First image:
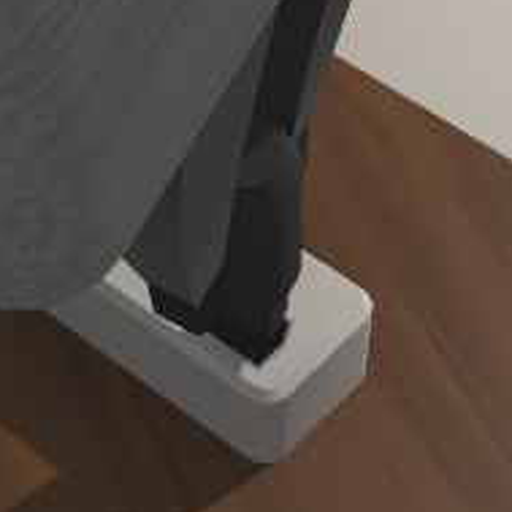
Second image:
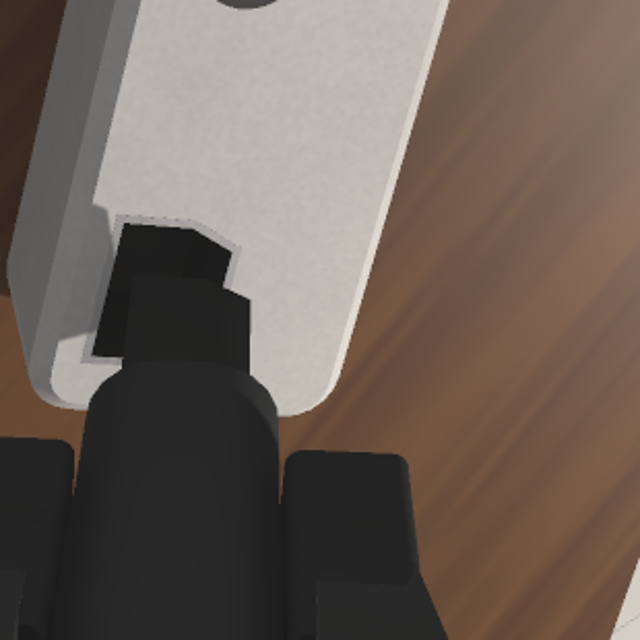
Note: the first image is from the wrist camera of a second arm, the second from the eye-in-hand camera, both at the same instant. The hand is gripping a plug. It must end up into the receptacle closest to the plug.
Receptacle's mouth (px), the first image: [248, 327]
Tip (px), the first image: [250, 297]
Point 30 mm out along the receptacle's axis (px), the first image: [247, 201]
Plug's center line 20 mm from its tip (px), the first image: [247, 244]
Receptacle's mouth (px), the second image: [164, 293]
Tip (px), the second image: [188, 336]
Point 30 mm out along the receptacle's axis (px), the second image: [247, 509]
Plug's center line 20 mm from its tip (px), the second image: [176, 512]
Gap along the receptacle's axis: 7 mm
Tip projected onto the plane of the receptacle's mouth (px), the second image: [172, 294]
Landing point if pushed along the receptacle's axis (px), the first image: [251, 324]

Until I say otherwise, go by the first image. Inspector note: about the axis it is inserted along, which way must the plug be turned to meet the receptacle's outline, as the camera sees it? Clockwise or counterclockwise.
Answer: clockwise

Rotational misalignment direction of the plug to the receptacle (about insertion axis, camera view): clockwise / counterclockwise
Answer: counterclockwise

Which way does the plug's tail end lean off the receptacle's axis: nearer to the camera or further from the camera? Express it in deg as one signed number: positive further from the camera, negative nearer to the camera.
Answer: -17

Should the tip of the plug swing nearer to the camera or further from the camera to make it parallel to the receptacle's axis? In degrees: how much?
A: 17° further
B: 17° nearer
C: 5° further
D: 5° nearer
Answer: B

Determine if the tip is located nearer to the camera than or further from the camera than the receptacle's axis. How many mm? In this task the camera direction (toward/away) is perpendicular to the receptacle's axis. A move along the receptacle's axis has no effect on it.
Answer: 1 mm further

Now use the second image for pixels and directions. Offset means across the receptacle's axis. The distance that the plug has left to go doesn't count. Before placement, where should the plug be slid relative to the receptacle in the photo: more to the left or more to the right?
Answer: It should be slid more to the left.

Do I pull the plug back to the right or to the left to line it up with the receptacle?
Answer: left
